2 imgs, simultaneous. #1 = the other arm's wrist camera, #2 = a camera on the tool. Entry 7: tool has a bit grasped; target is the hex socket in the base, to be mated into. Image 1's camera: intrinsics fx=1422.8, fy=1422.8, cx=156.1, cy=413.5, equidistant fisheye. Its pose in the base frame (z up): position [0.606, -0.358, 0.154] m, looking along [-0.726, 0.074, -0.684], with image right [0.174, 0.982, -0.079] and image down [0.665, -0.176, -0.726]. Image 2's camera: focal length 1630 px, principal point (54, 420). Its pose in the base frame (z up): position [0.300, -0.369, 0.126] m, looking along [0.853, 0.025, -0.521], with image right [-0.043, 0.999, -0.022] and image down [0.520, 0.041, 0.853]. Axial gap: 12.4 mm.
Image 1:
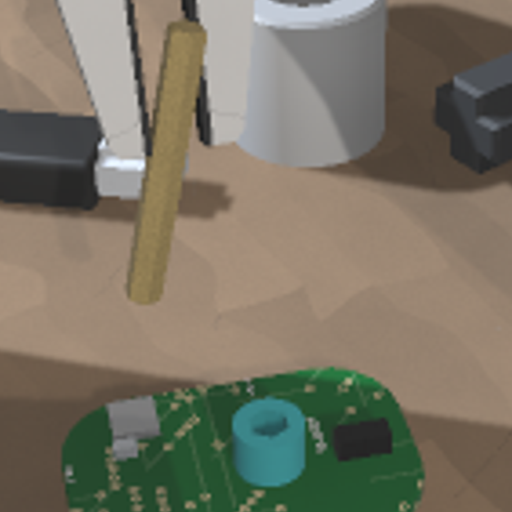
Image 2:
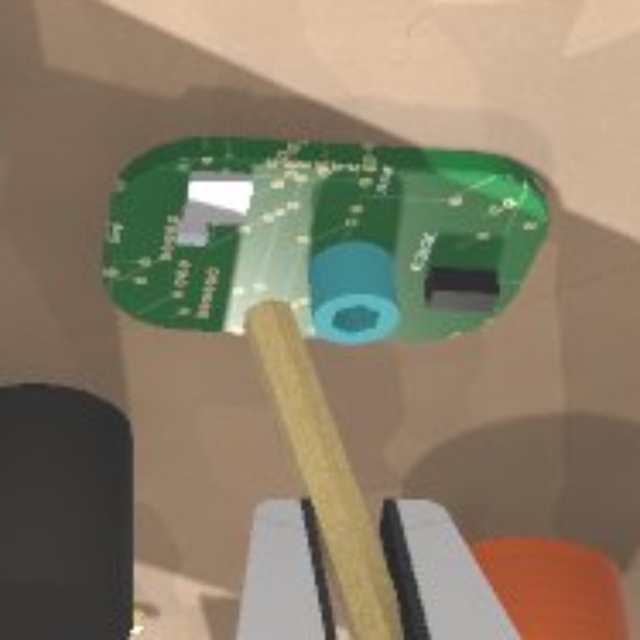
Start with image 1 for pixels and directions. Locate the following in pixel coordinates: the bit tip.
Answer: (142, 296)

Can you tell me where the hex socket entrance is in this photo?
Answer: (268, 423)

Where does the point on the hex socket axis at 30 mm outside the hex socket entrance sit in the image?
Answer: (262, 256)

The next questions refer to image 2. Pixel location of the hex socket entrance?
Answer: (355, 319)

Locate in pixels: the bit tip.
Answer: (265, 312)

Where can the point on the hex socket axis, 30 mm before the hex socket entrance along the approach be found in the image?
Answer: (375, 539)

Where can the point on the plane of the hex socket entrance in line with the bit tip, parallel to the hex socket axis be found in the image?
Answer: (260, 221)

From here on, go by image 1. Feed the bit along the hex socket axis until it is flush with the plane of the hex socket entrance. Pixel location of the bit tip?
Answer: (149, 360)

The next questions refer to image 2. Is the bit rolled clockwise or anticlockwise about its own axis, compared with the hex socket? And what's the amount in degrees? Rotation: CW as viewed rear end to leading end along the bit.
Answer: Can't tell exactly from this view: probably between 21° clockwise and 9° anticlockwise. I'd look again from closer, or from another side.

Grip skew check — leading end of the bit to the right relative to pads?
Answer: no

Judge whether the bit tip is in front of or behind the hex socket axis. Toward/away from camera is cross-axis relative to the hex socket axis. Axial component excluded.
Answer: in front
